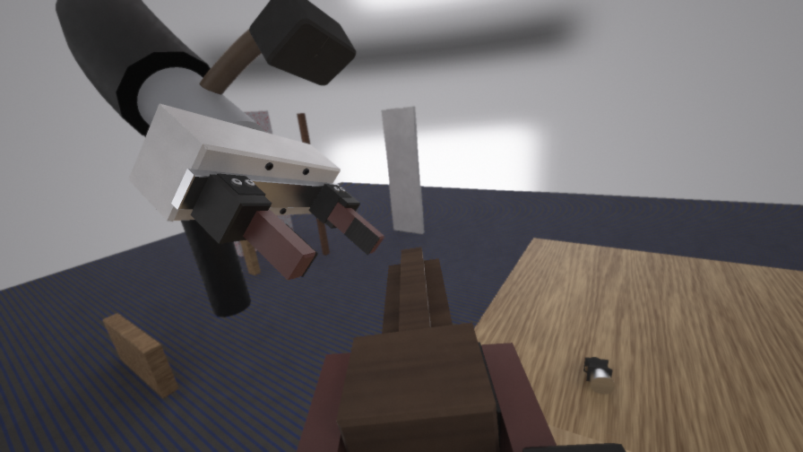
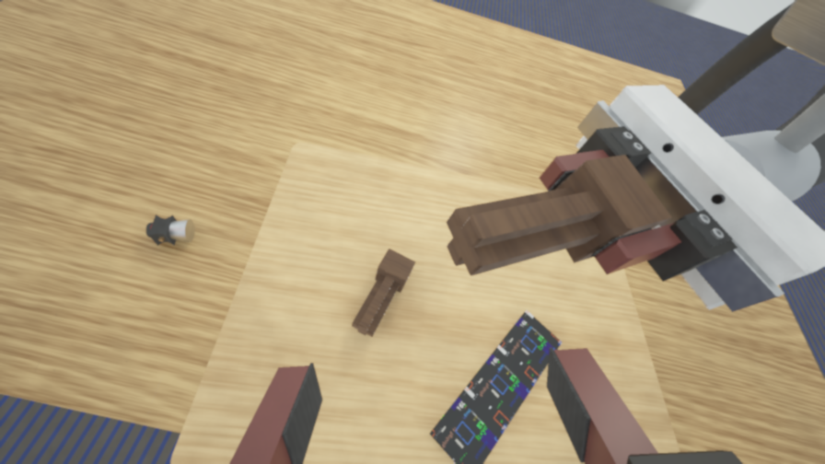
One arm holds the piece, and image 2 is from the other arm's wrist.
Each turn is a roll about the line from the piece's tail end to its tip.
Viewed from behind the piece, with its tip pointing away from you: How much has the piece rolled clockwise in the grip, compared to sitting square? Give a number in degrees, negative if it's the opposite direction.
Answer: -4

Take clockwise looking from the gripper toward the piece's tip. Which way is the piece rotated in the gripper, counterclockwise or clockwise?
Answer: counterclockwise

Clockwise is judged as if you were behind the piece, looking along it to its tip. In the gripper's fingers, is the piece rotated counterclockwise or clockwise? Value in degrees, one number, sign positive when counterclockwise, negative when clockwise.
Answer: 4

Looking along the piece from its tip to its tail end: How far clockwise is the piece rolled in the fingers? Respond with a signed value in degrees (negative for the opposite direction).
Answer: 4
